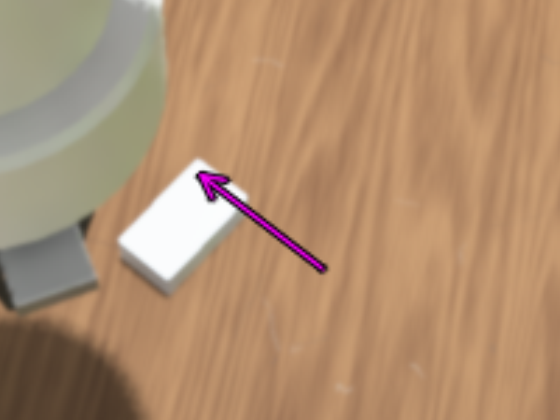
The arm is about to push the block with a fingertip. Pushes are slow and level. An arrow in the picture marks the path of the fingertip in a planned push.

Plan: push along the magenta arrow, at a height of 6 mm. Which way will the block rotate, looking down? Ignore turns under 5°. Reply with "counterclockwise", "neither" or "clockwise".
counterclockwise
